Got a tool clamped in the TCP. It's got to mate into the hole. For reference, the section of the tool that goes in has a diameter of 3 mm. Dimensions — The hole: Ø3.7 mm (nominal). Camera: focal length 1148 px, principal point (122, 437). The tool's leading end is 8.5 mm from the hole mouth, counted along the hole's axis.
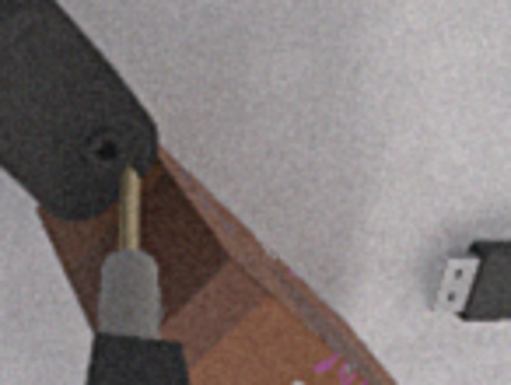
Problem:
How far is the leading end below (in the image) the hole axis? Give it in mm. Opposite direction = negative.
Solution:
-1
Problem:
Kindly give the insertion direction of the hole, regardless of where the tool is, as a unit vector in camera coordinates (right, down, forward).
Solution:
[-0.26, -0.58, 0.78]
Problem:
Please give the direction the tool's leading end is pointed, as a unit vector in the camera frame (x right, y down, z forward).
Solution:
[0.00, -0.69, 0.73]
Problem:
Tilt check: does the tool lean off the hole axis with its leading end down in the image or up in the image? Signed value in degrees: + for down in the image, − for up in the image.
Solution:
-7
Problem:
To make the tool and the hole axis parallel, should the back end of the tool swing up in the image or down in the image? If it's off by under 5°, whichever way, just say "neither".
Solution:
up
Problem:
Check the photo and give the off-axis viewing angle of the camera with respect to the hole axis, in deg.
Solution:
27°
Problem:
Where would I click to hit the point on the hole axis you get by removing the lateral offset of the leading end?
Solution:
(121, 171)
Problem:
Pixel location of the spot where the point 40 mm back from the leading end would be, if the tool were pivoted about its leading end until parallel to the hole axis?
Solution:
(199, 273)
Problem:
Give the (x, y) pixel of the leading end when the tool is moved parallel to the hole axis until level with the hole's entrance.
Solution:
(116, 147)
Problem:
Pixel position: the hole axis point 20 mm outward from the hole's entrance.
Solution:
(138, 199)
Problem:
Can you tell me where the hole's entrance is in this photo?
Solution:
(109, 153)
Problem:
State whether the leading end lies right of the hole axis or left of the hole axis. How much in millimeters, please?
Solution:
right, 1 mm
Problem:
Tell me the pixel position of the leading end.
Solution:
(128, 166)
